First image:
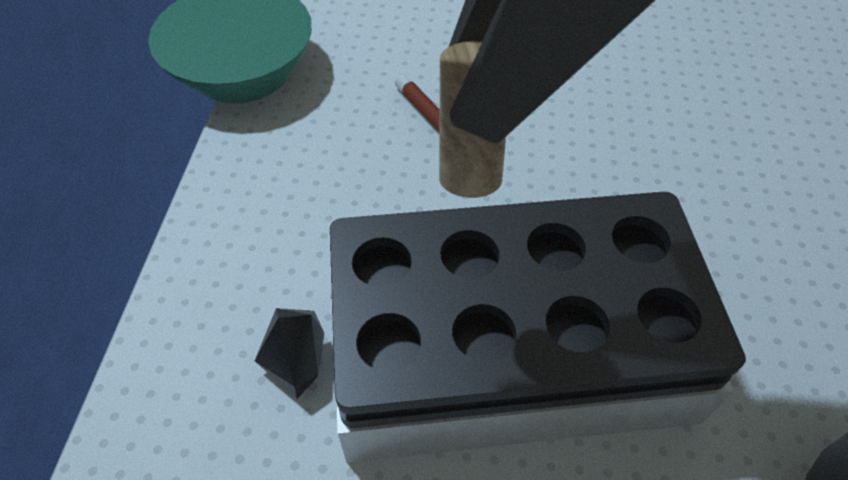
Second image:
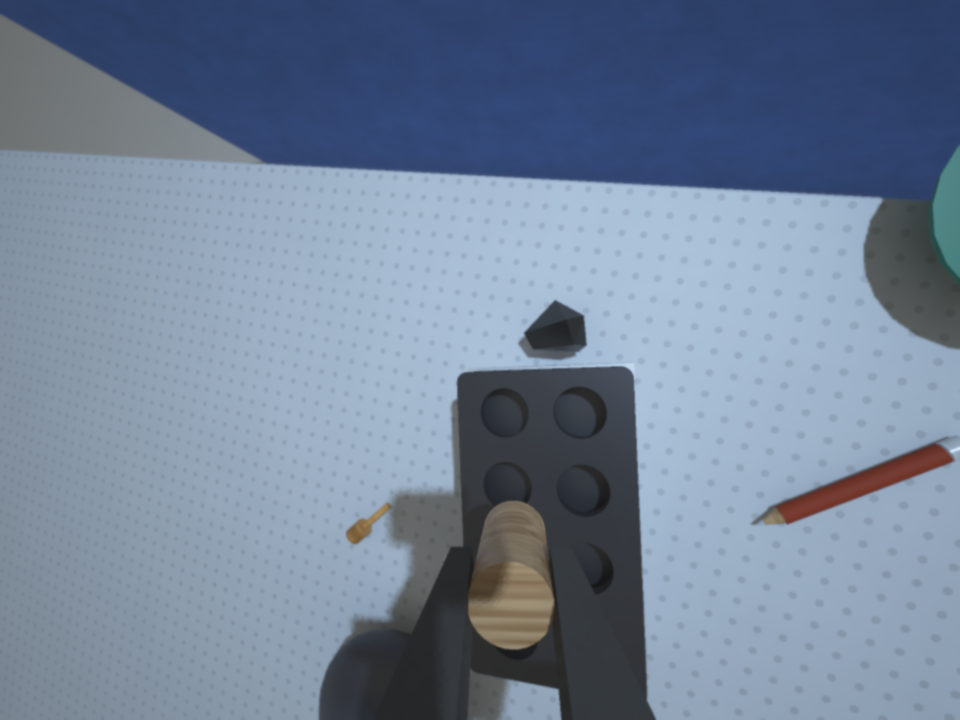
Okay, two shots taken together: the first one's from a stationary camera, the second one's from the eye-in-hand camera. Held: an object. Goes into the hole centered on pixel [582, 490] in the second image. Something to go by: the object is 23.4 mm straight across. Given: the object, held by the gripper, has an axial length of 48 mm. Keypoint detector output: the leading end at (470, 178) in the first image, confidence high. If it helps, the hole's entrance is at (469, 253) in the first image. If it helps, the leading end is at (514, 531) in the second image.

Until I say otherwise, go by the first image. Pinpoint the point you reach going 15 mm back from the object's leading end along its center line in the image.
(472, 144)
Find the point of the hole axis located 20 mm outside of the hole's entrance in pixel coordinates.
(472, 229)
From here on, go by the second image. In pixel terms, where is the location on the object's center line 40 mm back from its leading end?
(511, 589)
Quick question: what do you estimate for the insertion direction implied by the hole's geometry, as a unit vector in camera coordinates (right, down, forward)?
[0.30, -0.01, 0.95]
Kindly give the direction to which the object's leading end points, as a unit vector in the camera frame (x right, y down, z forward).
[0.10, -0.01, 0.99]
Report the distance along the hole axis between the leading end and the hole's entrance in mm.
79.4 mm
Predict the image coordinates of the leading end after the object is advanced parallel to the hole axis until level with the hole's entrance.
(545, 475)
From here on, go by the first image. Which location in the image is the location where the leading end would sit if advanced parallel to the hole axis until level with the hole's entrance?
(460, 290)
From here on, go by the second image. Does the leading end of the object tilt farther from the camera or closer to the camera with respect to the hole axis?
farther
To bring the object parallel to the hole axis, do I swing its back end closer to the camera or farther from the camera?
farther
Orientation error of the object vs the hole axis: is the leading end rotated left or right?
left
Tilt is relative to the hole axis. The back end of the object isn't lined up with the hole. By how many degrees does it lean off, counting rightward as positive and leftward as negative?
+11°
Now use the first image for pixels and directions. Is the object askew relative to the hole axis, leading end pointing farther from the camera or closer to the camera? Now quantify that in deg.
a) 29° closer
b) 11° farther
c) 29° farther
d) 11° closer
d
